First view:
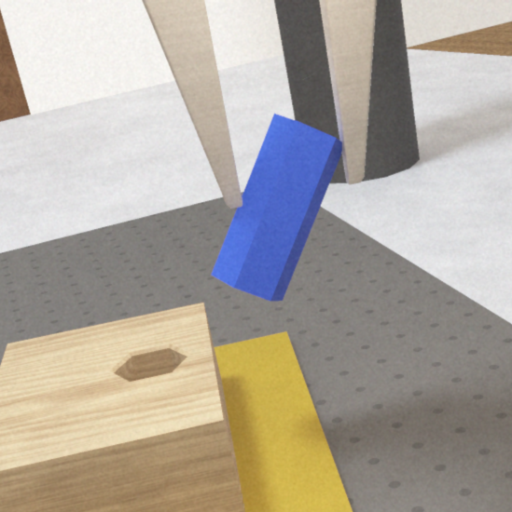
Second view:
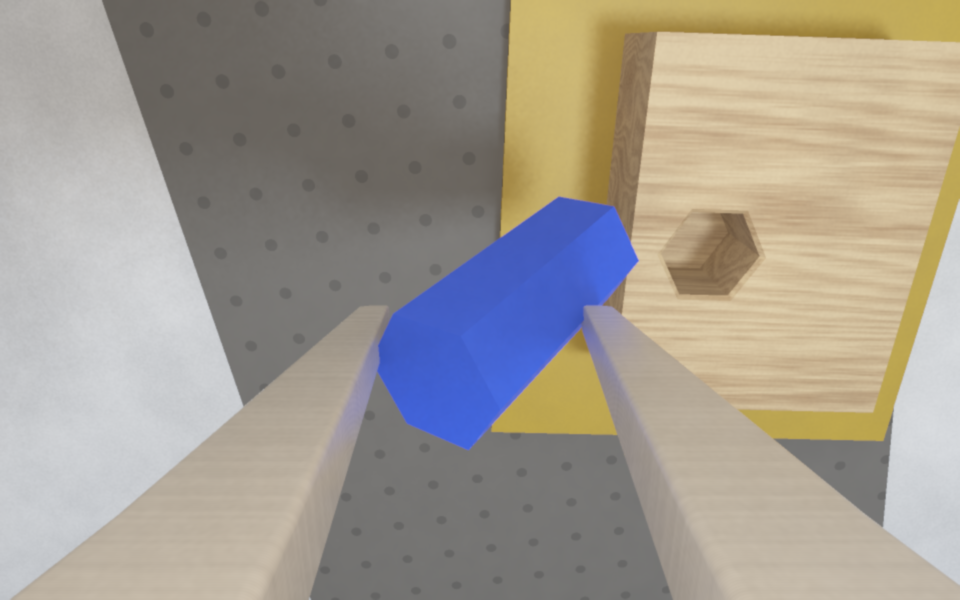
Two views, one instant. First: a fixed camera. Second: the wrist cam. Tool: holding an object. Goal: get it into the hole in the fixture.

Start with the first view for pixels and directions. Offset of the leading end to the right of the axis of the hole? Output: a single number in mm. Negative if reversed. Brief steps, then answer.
Leading end at (247, 287), hole at (150, 362)
Gap along the axis ≈ 20.7 mm
Pushed straight in, it lands at (259, 348)
Its miss has a component of 109.9 px to the right
Scale that way ≈ 3.19 px/mm
Offset = 109.9 / 3.19 = 34.5 mm
Answer: 34.5

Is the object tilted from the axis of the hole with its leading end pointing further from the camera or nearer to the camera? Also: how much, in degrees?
nearer, 10 deg

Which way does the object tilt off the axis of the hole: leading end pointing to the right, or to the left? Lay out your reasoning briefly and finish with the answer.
Leading end at (247, 287)
50 mm back along its center line: (308, 134)
If it were straight, that would be at (213, 126)
The difference has a component of 94.1 px to the right
At about 3.41 px/mm, that's 94.1 / 3.41 = 27.6 mm
Its back end leans asin(27.6 / 50) = 34° that way, so its leading end points to the left
Answer: left

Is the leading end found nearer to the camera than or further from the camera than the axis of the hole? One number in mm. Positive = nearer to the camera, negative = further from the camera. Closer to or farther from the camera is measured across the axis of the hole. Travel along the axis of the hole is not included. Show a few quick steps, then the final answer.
The first view: leading end at (247, 287), hole at (150, 362)
The second view: leading end at (583, 248), hole at (711, 256)
Let g be the gap along the axis, d the offset away from the first view's camera, and s the offset to the right in the first view
s ≈ 34.5 mm
In the first view it looks 14.6 mm out along the axis: 0.92 g + 0.4 d - 0.02 s = 14.6
In the second view it looks 15.7 mm across the axis (down is positive): 0.76 d + 0.64 s = 15.7
Solving: g = 20.3 mm, d = -8.4 mm
Answer: 8.4

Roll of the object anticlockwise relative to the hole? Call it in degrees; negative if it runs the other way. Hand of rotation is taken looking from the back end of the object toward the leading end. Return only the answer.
2
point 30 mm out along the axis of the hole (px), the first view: (127, 275)
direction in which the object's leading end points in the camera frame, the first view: [-0.38, 0.92, 0.14]
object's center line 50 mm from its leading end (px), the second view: (438, 377)
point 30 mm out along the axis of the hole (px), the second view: (764, 303)
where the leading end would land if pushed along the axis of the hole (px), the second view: (569, 221)

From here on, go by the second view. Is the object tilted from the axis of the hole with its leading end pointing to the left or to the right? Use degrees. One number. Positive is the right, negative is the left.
34

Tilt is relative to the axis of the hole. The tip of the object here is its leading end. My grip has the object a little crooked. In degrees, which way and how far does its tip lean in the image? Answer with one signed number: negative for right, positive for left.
-34°
